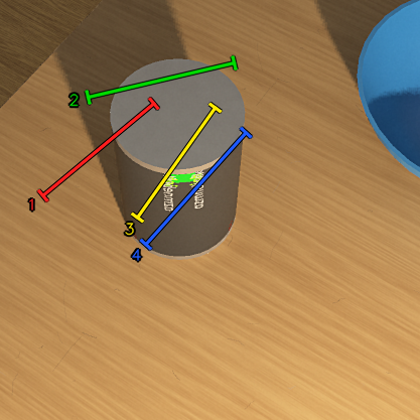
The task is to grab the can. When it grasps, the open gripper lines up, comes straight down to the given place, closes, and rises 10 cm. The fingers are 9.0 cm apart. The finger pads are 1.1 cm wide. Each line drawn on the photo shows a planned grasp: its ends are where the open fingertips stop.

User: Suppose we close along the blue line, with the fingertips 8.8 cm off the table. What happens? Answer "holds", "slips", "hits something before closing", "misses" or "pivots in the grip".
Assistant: hits something before closing
